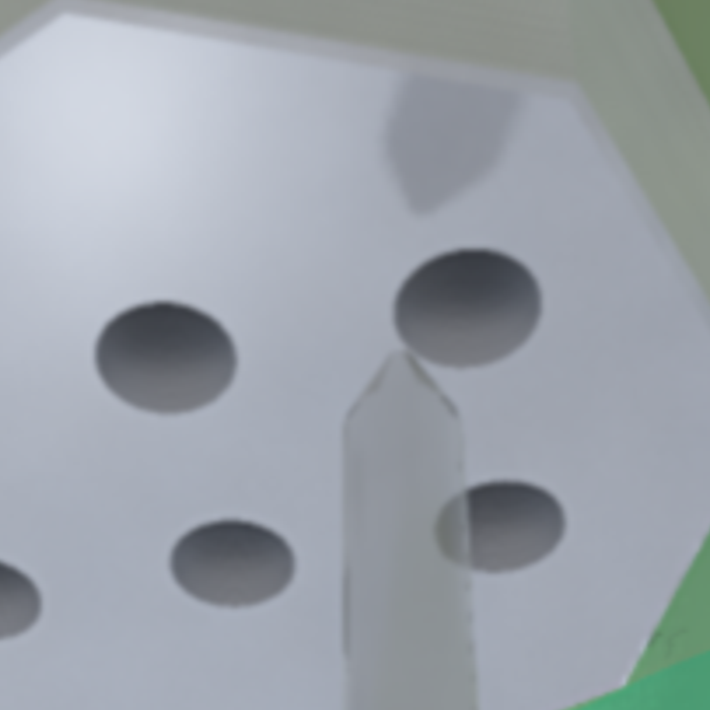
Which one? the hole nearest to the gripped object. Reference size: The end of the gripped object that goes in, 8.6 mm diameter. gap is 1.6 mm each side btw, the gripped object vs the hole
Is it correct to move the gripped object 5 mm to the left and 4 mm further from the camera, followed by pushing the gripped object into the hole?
No. That move goes the wrong way. Shift the gripped object 5 mm to the right and 4 mm further from the camera. Then guide it straight in.
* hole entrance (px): [467, 310]
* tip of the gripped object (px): [399, 361]
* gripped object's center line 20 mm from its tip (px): [405, 554]
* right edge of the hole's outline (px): [542, 303]
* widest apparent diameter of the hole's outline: 150 px
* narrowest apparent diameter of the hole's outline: 118 px
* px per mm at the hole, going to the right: 12.8
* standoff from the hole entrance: 10 mm
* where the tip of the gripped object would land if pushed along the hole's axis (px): [396, 274]
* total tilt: 1°
